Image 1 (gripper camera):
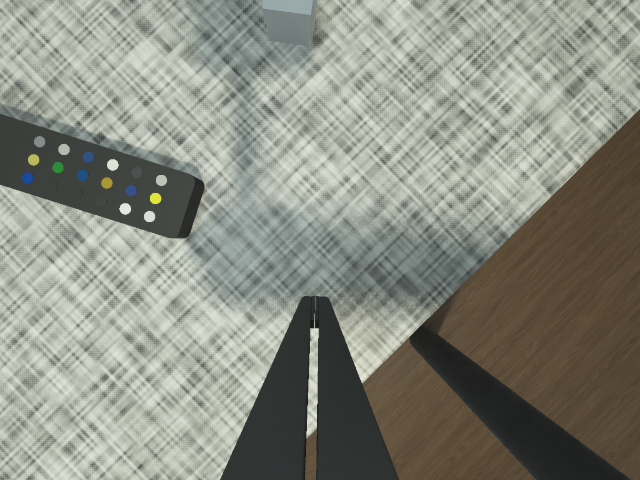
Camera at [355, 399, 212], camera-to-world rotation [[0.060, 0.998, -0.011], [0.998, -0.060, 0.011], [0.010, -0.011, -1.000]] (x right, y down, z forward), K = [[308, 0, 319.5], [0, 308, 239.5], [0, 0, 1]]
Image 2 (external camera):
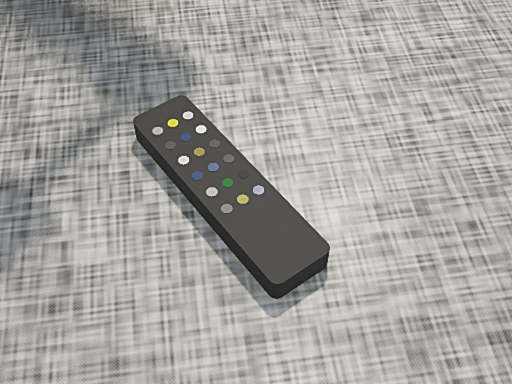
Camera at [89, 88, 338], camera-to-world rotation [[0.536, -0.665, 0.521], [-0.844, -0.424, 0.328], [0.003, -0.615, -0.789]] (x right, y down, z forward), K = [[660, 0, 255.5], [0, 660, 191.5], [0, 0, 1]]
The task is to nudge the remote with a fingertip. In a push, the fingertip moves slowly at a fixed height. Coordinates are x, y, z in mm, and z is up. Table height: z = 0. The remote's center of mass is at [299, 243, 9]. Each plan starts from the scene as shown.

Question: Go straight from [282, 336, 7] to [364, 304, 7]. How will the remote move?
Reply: It slides, and turns clockwise by about 30° (seen from above).

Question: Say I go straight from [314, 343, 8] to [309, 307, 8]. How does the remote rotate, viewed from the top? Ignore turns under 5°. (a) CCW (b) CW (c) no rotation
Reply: c

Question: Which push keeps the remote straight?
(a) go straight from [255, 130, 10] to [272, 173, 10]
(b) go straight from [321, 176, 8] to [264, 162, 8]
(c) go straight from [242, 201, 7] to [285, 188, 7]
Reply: (a)

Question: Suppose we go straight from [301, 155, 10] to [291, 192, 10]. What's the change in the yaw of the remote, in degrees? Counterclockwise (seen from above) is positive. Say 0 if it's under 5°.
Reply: -8

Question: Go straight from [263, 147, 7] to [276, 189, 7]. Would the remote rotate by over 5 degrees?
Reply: No.

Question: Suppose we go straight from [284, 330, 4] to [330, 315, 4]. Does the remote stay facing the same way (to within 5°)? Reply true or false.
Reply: false

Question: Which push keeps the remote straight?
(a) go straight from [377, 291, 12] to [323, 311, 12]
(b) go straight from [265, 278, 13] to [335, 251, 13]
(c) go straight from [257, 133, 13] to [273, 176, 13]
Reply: (c)

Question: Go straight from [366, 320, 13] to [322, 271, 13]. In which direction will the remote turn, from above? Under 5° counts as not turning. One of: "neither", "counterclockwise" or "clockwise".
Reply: counterclockwise

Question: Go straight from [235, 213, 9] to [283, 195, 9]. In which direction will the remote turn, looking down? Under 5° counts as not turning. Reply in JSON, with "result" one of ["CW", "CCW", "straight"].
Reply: {"result": "CCW"}

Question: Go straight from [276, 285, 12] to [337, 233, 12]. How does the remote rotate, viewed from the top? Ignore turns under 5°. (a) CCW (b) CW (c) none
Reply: b

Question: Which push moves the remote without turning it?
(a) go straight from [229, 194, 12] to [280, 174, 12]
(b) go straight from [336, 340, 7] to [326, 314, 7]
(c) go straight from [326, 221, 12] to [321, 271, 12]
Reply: (b)
